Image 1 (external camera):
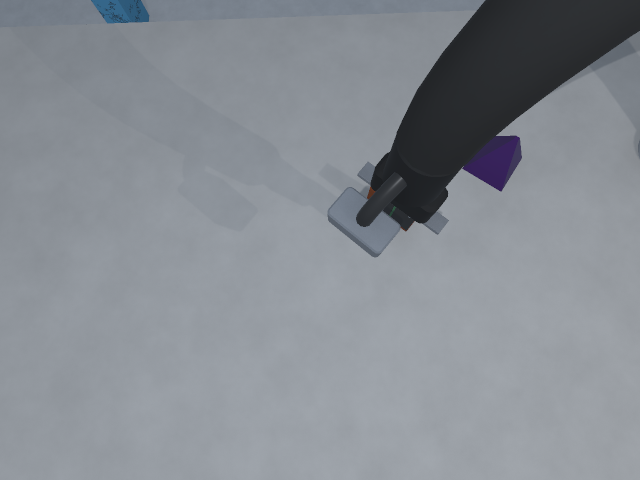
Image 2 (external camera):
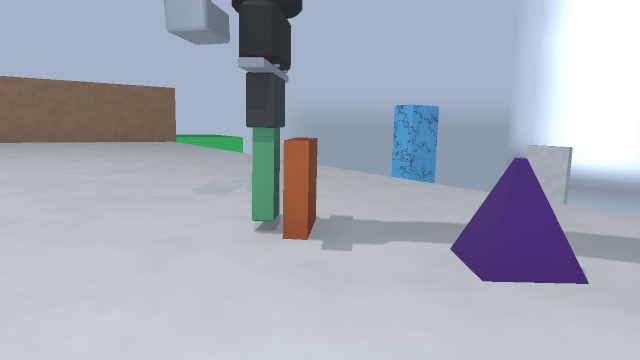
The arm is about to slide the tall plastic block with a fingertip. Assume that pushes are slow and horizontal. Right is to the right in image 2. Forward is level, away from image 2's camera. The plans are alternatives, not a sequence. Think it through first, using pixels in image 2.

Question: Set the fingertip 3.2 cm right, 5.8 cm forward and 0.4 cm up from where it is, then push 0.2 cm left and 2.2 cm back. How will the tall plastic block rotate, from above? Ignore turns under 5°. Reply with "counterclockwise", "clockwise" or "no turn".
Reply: Center of mass: [301, 184]
Path: [308, 200] to [305, 205]
The line of the push goes through the center of mass.
That leaves almost no lever to turn it.
Answer: no turn

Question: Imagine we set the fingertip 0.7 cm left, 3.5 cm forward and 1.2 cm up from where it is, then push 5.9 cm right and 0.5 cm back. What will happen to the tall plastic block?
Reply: Center of mass: [301, 184]
Path: [263, 195] to [331, 198]
Looking along the push, its line passes 2.5 cm left of the center of mass.
Pushing on the left turns it clockwise.
Answer: It slides, and turns clockwise by about 55° (seen from above).
